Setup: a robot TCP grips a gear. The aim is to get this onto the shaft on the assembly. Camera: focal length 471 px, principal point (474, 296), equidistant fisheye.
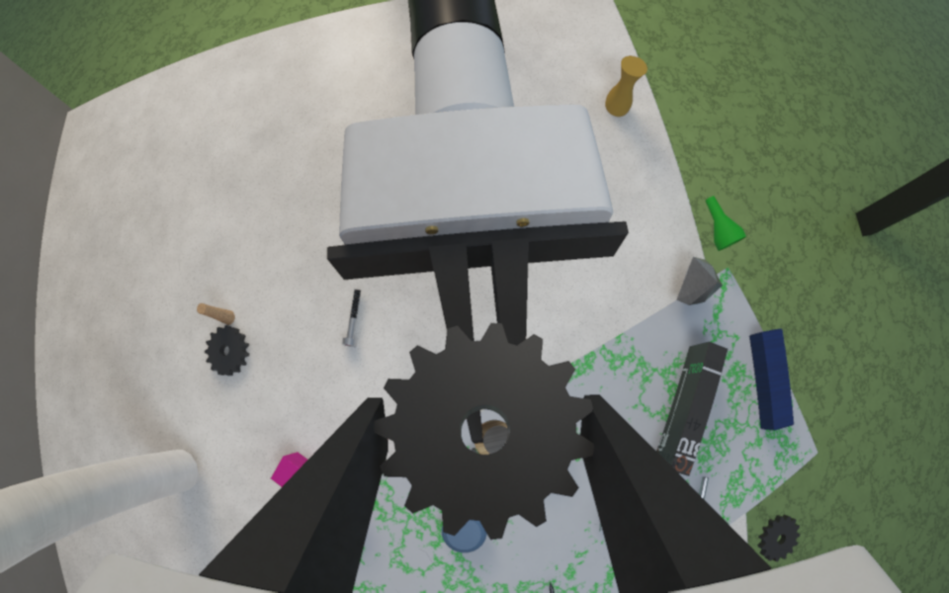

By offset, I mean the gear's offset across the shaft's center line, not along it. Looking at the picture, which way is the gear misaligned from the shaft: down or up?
Up

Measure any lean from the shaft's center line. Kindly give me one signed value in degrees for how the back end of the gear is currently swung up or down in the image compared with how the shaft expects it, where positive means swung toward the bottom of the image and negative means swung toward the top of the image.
-4°

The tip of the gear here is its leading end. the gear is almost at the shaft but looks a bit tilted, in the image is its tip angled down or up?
its tip is angled down.

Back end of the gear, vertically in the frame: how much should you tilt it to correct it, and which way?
4°, down

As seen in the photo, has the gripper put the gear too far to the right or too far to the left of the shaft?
It has put it too far to the left.

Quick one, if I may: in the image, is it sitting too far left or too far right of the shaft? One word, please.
left
